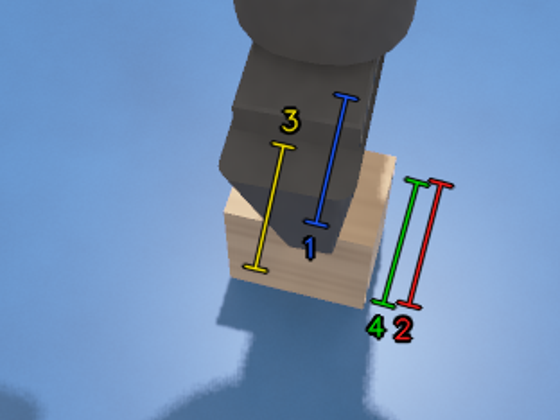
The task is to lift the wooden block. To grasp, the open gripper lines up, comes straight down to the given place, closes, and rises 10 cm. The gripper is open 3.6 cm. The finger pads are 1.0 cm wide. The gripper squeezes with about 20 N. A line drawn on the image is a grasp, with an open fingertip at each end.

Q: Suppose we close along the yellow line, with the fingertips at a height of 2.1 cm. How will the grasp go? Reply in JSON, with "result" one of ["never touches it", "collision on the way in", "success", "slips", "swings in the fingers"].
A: {"result": "success"}
